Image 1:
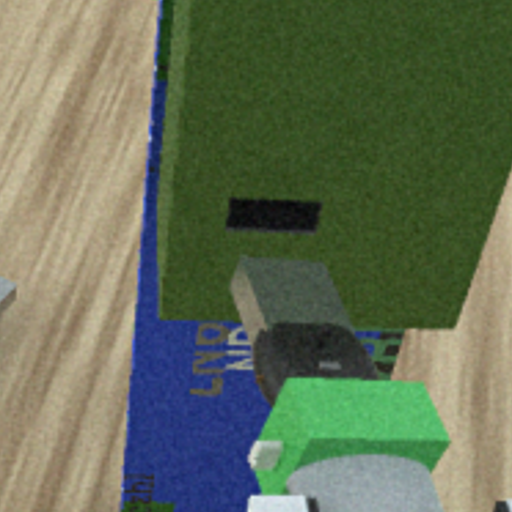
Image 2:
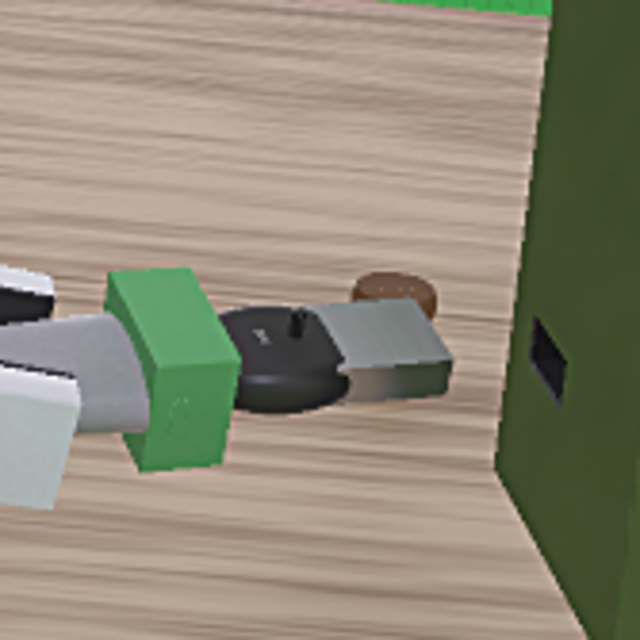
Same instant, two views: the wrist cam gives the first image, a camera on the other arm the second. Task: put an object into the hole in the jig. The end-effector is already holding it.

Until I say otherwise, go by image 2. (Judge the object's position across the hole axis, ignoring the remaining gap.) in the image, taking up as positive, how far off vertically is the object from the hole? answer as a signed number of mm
+1.7 mm
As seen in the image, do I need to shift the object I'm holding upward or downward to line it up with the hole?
downward
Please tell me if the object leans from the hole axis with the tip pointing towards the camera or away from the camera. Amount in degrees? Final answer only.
away, 10°
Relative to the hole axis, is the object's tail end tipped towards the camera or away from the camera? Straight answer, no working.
towards
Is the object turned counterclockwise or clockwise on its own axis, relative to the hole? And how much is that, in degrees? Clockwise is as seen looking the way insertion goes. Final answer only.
clockwise, 11°
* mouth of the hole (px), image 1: x=273, y=216
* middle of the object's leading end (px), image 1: x=275, y=272
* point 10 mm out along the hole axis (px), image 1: x=279, y=262
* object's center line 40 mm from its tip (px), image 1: x=368, y=502
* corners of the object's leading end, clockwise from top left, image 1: x=241, y=256, x=321, y=261, x=309, y=287, x=230, y=282
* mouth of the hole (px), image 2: x=547, y=360
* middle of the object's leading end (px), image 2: x=430, y=345
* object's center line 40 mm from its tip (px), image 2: x=93, y=374
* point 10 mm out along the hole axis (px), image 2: x=462, y=361
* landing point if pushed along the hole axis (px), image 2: x=546, y=345
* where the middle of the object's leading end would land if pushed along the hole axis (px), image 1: x=268, y=207
